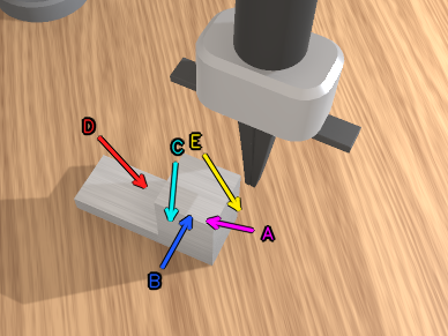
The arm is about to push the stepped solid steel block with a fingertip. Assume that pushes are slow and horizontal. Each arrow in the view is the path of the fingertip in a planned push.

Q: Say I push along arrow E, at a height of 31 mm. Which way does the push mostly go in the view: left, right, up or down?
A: down

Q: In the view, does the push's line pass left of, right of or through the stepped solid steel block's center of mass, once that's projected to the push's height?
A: Right of it

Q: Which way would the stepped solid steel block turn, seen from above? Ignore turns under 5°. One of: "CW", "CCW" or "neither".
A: CW
